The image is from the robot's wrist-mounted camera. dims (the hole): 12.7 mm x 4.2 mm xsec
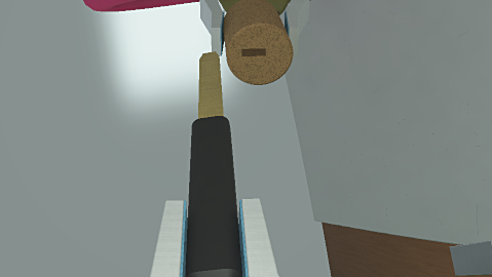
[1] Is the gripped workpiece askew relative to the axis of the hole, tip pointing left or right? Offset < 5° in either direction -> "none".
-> none
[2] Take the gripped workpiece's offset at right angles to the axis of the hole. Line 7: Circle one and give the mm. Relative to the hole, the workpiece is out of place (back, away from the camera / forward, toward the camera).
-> Forward, toward the camera, 3.8 mm
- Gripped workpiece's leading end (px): (209, 53)
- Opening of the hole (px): (254, 52)
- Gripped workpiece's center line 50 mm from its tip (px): (210, 97)
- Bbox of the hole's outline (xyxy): [242, 48, 266, 56]
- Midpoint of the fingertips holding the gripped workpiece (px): (213, 222)
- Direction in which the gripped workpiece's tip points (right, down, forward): [0.02, -0.44, 0.90]
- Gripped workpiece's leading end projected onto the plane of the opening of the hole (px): (209, 52)
